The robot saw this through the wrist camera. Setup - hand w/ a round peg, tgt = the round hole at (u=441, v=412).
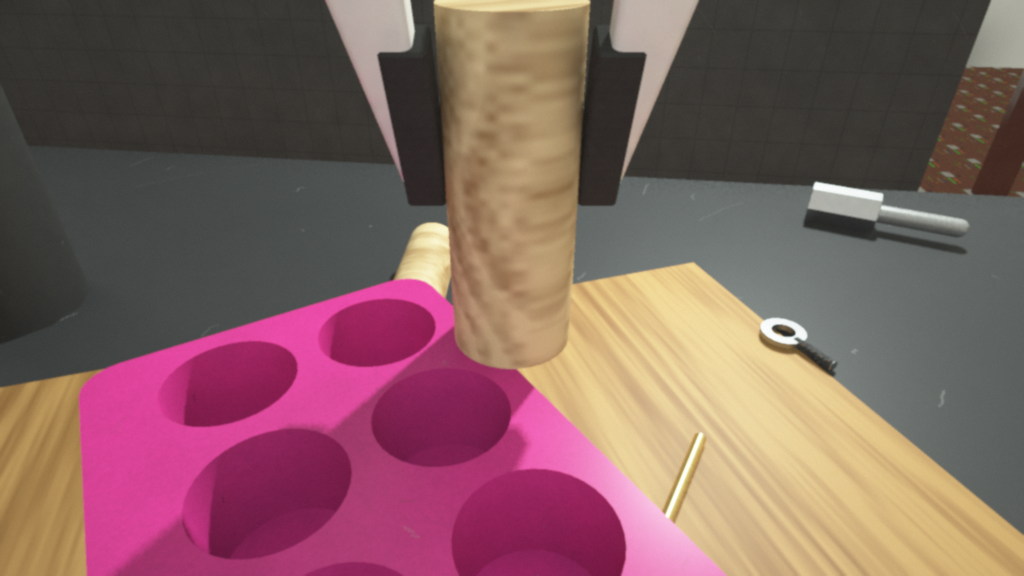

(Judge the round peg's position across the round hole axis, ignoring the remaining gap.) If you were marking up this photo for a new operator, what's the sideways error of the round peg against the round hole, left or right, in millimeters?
Right, 15.0 mm

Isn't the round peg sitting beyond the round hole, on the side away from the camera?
Yes

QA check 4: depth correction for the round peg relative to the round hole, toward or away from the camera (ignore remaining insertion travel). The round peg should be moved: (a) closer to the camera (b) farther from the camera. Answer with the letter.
a

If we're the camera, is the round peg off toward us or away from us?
away from us
